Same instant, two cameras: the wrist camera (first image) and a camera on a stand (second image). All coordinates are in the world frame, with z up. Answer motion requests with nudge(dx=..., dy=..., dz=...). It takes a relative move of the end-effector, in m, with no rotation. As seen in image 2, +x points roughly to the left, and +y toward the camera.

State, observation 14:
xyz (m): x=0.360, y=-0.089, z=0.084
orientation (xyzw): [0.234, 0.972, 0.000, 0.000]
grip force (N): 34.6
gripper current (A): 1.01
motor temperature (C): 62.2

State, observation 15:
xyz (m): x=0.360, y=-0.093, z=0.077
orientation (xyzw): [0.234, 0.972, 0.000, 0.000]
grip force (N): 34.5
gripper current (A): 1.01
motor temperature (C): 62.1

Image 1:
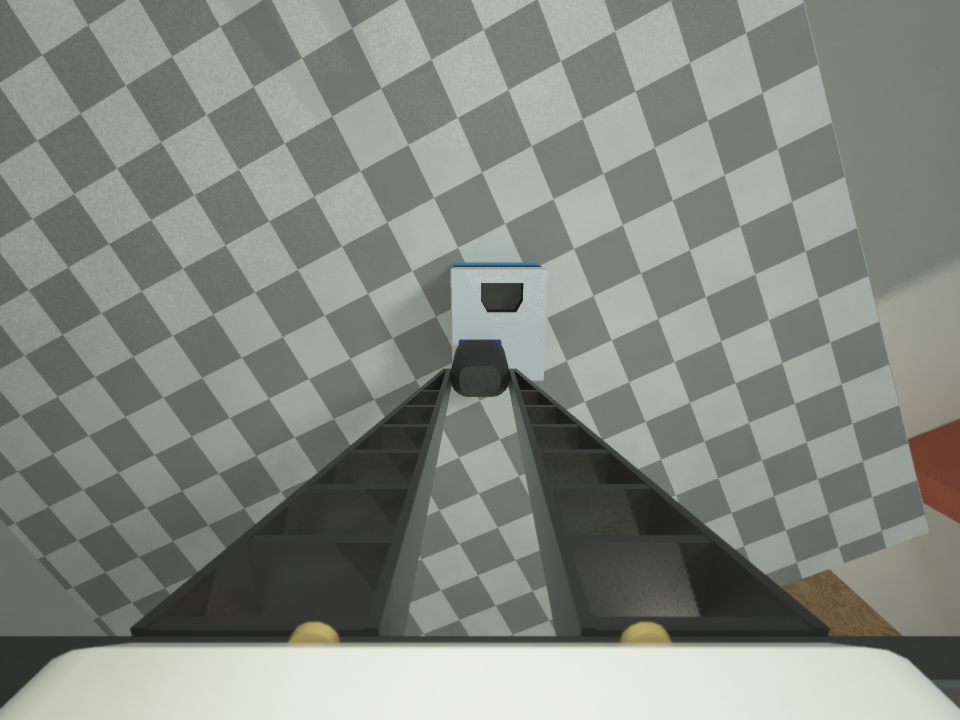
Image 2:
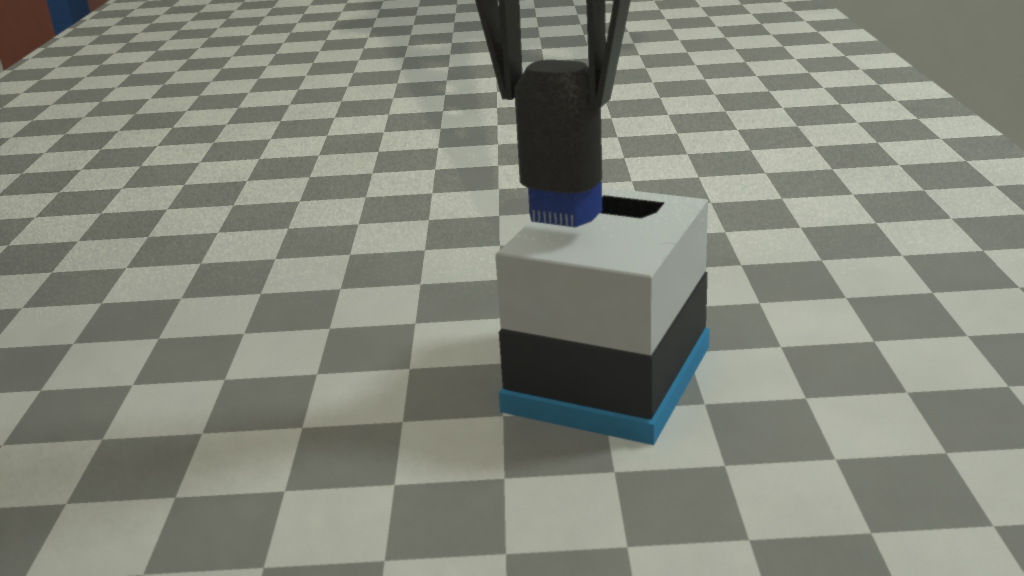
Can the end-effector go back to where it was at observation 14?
nudge(dx=0.000, dy=0.004, dz=0.007)
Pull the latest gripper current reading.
1.01 A
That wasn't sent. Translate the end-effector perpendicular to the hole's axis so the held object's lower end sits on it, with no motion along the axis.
nudge(dx=-0.022, dy=-0.019, dz=0.000)
